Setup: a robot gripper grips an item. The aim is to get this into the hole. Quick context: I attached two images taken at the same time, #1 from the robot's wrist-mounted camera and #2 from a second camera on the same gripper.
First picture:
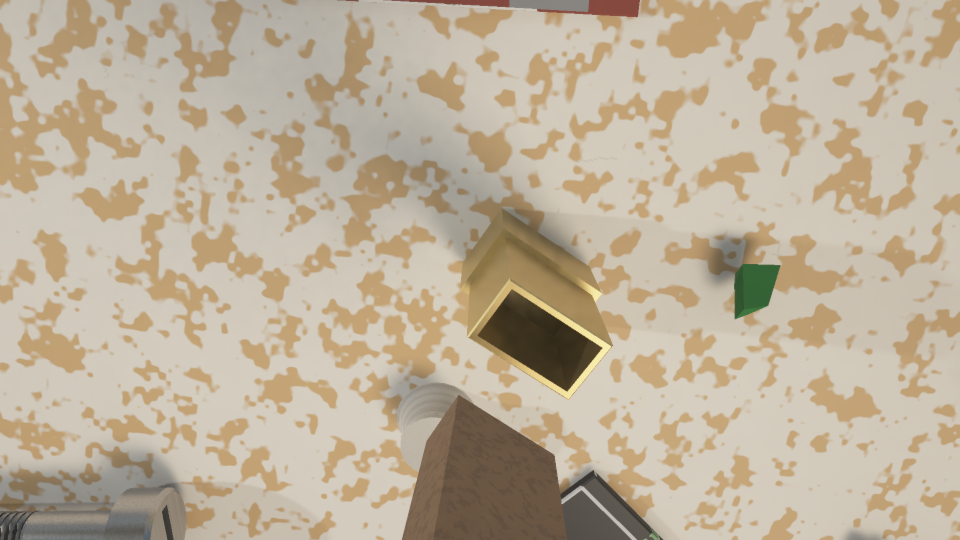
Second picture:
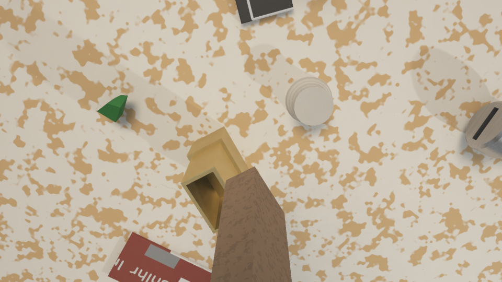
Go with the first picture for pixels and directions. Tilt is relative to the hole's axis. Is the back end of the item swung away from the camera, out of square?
No
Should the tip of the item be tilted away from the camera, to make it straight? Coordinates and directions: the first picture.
No
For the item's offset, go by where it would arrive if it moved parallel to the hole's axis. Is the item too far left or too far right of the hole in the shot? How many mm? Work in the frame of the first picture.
Left, 14 mm
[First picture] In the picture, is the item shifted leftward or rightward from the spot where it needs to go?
It's shifted leftward.
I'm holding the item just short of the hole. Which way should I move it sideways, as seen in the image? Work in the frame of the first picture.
Right.
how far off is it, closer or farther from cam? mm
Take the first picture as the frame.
farther, 18 mm
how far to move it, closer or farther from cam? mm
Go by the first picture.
closer, 18 mm
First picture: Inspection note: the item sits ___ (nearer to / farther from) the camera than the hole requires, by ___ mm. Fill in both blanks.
Farther from, 18 mm
